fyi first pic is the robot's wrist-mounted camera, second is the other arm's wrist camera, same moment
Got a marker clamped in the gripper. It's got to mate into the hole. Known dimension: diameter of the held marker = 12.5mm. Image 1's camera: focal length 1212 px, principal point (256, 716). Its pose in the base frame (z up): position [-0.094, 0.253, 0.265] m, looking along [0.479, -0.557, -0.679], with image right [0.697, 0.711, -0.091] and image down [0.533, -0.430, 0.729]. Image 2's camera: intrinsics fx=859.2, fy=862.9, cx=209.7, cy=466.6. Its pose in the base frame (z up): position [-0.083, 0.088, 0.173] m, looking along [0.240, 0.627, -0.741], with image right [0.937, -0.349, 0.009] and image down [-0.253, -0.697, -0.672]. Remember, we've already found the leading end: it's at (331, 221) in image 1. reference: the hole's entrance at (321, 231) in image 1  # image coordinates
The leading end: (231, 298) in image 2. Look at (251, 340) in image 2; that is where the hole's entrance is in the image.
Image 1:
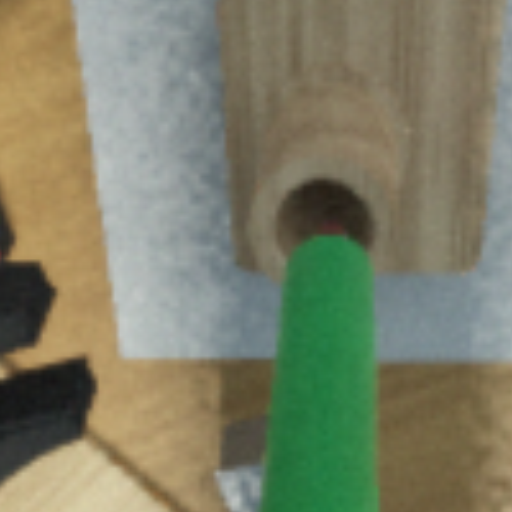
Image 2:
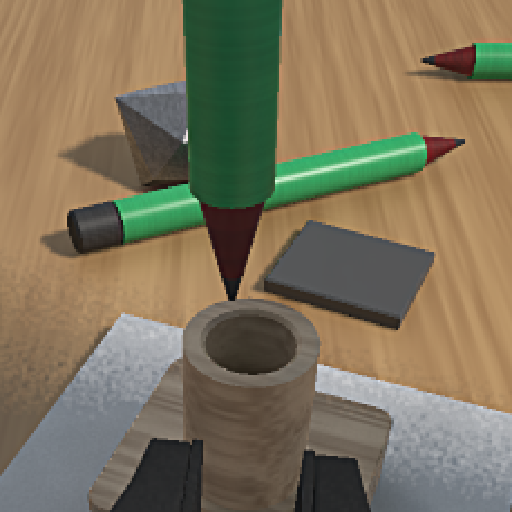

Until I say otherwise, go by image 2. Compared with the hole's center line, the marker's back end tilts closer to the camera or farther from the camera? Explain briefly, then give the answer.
Leading end at (231, 298)
30 mm back along its center line: (232, 113)
If it were straight, that would be at (238, 117)
The difference has a component of 4.3 px farther from the camera
At about 3.45 px/mm, that's 4.3 / 3.45 = 1.2 mm
Its back end leans asin(1.2 / 30) = 2° that way, so its leading end points closer to the camera
Final answer: Farther
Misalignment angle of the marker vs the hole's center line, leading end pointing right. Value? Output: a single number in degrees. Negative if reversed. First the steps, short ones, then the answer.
Leading end at (231, 298)
30 mm back along its center line: (232, 113)
If it were straight, that would be at (238, 117)
The difference has a component of 6.1 px left
At about 7.36 px/mm, that's 6.1 / 7.36 = 0.8 mm
Its back end leans asin(0.8 / 30) = 2° that way, so its leading end points right
Final answer: 2
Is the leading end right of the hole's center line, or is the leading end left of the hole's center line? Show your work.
Leading end at (231, 298), hole at (251, 340)
Gap along the axis ≈ 5.9 mm
Pushed straight in, it lands at (230, 327)
Its miss has a component of 20.7 px left
Scale that way ≈ 6.06 px/mm
Offset = 20.7 / 6.06 = 3.4 mm
Final answer: Left
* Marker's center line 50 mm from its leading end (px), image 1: (323, 394)
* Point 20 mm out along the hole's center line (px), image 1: (314, 294)
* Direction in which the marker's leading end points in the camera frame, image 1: [0.06, -0.70, 0.71]
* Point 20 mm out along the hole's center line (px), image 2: (257, 233)
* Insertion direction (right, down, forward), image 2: [-0.01, 0.67, 0.74]
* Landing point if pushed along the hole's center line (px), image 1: (333, 204)
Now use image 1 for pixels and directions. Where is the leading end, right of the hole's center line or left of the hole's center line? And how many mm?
Right, 1.3 mm
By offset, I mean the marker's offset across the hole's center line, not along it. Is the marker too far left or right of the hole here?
right
